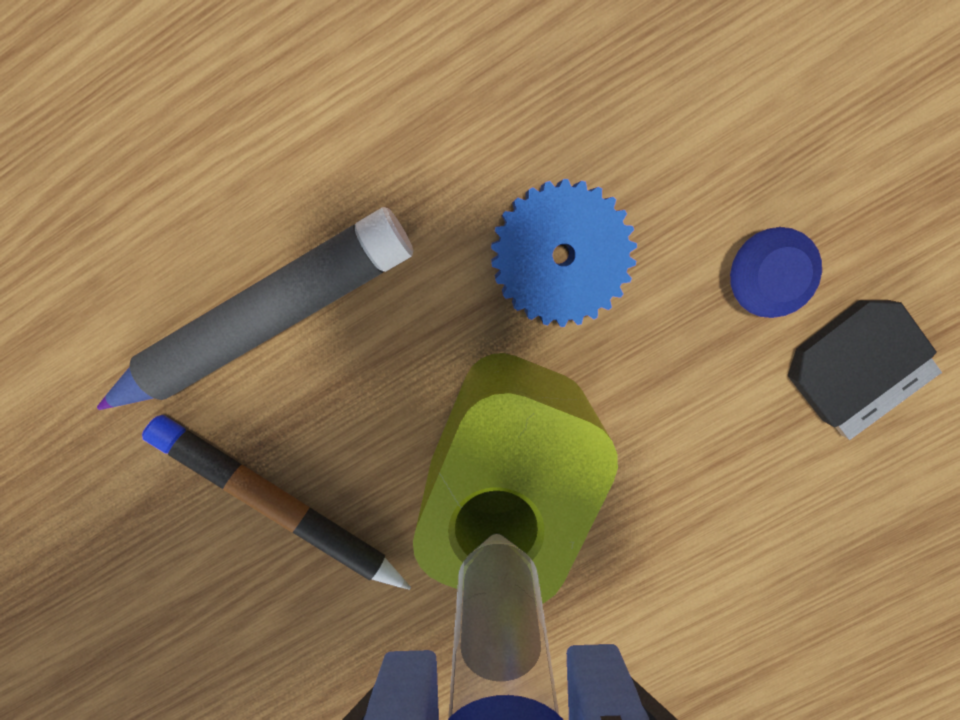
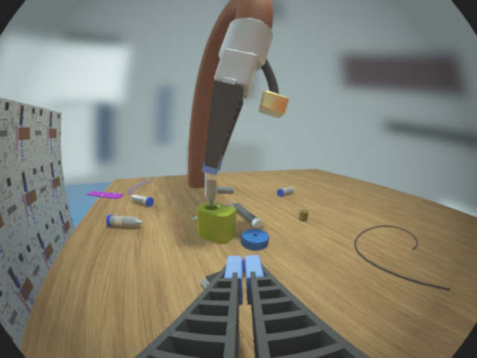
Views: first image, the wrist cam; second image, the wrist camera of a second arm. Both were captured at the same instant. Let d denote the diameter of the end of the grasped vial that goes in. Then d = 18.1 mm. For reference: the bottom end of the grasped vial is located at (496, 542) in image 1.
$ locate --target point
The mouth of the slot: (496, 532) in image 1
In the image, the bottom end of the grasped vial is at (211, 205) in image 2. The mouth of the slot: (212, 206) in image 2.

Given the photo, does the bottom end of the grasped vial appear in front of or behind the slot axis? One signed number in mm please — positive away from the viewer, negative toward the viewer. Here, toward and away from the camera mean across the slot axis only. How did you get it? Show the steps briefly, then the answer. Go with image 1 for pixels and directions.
Image 1: leading end at (496, 542), slot at (496, 532)
Image 2: leading end at (211, 205), slot at (212, 206)
Let g be the gap along the axis, d the offset away from image 1's camera, and s the offset to the right in image 1
s ≈ 0.0 mm
In image 1 it looks 2.5 mm out along the axis: 0.49 g + 0.87 d = 2.5
In image 2 it looks 2.3 mm out along the axis: 0.93 g + 0.07 d - 0.37 s = 2.3
Solving: g = 2.4 mm, d = 1.5 mm
Answer: 1.5
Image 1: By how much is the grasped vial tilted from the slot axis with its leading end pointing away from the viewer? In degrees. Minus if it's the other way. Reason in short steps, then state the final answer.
Leading end at (496, 542)
50 mm back along its center line: (502, 694)
If it were straight, that would be at (502, 693)
The difference has a component of 0.2 px away from the viewer
At about 4.92 px/mm, that's 0.2 / 4.92 = 0.0 mm
Its rear end leans asin(0.0 / 50) = 0° that way
Answer: 0
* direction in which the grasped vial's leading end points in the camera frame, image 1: [0.00, -0.23, 0.97]
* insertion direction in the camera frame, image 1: [0.00, -0.23, 0.97]
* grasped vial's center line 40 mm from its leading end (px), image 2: (211, 179)
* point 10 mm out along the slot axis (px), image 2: (212, 200)
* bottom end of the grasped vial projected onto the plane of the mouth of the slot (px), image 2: (211, 206)
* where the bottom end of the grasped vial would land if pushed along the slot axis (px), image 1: (496, 537)
